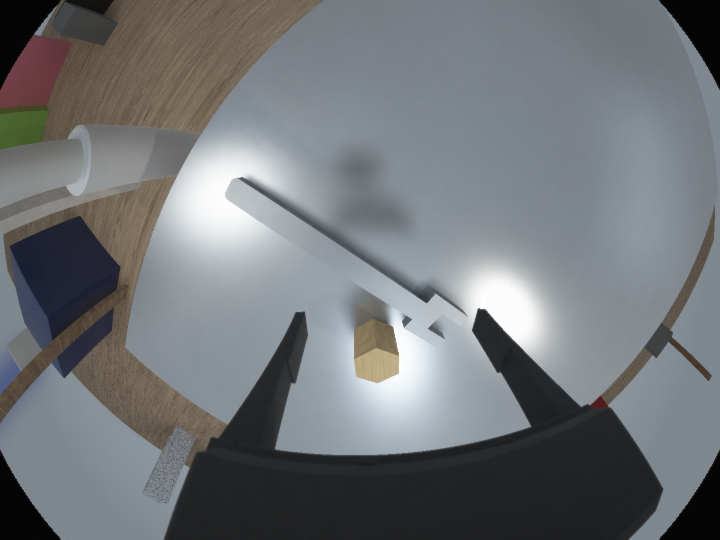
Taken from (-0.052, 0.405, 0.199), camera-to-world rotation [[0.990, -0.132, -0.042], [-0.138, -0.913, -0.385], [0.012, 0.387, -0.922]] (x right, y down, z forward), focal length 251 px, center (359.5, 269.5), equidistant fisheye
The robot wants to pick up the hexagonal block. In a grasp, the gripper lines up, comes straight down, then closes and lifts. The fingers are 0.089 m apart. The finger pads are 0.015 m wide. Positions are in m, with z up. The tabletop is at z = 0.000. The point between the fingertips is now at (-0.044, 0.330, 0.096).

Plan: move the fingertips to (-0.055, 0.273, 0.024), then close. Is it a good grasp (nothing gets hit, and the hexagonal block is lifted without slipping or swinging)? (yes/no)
no

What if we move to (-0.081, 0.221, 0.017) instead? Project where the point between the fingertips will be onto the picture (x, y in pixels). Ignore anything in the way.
(355, 369)

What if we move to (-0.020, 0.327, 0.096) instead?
(439, 321)

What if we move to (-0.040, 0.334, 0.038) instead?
(389, 270)

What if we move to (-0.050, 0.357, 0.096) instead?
(376, 277)
